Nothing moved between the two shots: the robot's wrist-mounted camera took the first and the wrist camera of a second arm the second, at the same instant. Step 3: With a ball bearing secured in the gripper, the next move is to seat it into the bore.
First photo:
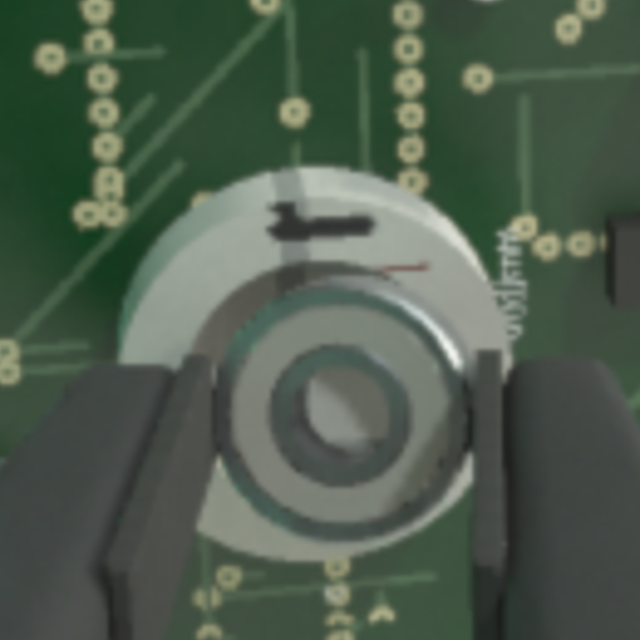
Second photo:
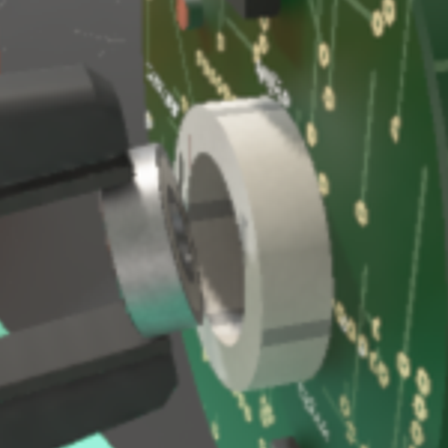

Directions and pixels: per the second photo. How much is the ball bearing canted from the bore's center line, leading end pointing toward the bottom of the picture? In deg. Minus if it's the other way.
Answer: -5

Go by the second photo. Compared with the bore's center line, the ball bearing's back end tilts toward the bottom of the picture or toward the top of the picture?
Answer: Down

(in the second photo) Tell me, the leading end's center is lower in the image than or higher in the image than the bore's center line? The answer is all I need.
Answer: Higher

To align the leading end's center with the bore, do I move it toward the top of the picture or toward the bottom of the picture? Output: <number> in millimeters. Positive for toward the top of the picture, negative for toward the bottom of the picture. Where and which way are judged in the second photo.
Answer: -1.6

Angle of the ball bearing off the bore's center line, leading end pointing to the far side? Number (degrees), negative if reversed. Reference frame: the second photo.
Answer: -21

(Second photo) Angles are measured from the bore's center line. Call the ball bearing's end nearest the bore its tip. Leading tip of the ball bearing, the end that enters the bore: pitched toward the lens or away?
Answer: Toward the lens

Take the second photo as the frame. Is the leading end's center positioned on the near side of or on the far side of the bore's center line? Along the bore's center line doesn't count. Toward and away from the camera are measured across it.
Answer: Near side

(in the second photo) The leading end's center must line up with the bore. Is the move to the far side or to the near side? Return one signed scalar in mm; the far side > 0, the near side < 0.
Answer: 1.1

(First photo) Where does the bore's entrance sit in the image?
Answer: [317, 384]

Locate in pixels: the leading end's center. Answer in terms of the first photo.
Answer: [353, 402]

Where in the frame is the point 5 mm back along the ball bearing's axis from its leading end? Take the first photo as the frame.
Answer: [339, 415]

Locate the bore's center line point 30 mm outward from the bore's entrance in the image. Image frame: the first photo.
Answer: [373, 620]

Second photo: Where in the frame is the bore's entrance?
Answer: [214, 248]

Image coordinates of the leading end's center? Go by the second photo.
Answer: [180, 234]

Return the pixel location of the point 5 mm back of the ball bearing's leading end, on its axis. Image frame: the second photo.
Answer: [124, 247]

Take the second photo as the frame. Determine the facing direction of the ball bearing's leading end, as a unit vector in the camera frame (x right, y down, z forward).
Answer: [0.97, -0.23, -0.05]

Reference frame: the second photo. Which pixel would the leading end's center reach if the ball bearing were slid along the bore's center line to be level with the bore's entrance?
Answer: [214, 229]

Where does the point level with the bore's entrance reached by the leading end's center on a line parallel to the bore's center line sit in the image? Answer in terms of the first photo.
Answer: [348, 382]
